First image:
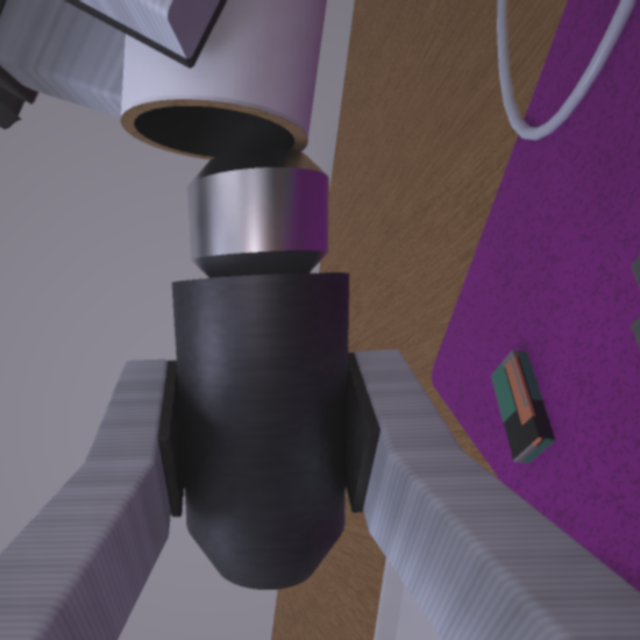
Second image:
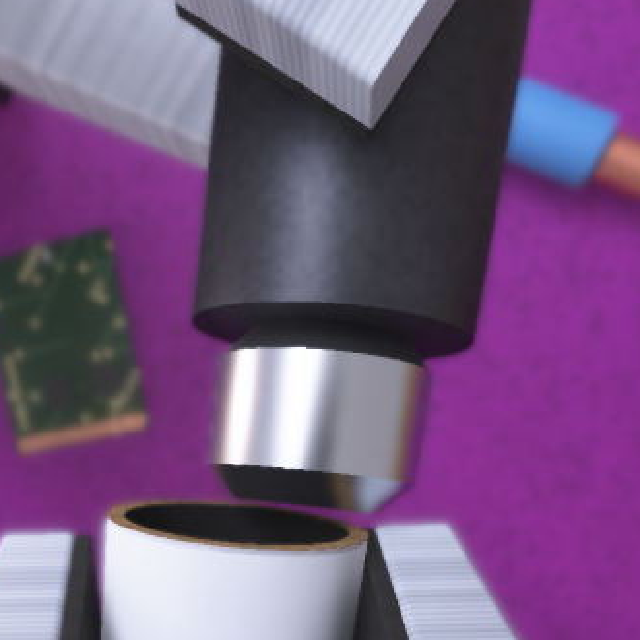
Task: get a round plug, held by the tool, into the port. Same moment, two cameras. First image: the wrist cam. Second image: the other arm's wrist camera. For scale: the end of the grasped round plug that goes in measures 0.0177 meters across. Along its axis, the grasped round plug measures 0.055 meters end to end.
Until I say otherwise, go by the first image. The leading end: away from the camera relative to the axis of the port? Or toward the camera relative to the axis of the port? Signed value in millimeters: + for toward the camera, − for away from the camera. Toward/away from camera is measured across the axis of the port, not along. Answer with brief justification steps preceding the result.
The first image: leading end at (256, 162), port at (214, 135)
The second image: leading end at (305, 506), port at (235, 522)
Let g be the gap along the axis, d the offset away from the first image's camera, and s the offset to the right in the first image
s ≈ 5.3 mm
In the first image it looks 2.3 mm out along the axis: 0.96 g + 0.27 d - 0.01 s = 2.3
In the second image it looks 5.8 mm across the axis (right is positive): 0.99 d + 0.16 s = 5.8
Solving: g = 1.0 mm, d = 5.0 mm
Answer: -5.0

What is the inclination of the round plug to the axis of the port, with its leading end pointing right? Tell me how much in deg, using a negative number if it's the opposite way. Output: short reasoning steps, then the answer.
Leading end at (256, 162)
50 mm back along its center line: (264, 529)
If it were straight, that would be at (214, 528)
The difference has a component of 50.1 px right
At about 6.72 px/mm, that's 50.1 / 6.72 = 7.5 mm
Its back end leans asin(7.5 / 50) = 9° that way, so its leading end points left
Answer: -9

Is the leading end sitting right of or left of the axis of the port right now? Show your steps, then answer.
Leading end at (256, 162), port at (214, 135)
Gap along the axis ≈ 1.1 mm
Pushed straight in, it lands at (257, 152)
Its miss has a component of 44.4 px right
Scale that way ≈ 8.35 px/mm
Offset = 44.4 / 8.35 = 5.3 mm
Answer: right

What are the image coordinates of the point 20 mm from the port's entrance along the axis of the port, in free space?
(197, 312)

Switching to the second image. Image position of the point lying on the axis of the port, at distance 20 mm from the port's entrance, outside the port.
(262, 253)

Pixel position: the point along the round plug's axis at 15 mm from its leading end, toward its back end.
(330, 323)

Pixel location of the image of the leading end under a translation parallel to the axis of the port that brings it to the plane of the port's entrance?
(303, 519)

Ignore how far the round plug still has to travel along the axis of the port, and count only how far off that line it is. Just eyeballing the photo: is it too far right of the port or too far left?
It's too far right.

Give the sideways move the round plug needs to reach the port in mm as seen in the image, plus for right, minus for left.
-5.6 mm
